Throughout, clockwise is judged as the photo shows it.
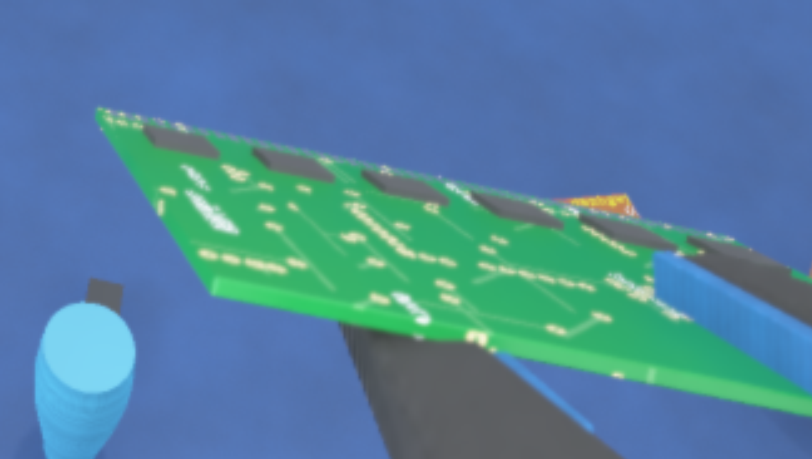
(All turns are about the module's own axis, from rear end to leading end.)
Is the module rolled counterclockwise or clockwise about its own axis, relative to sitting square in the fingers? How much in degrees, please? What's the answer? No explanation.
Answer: 13 deg clockwise
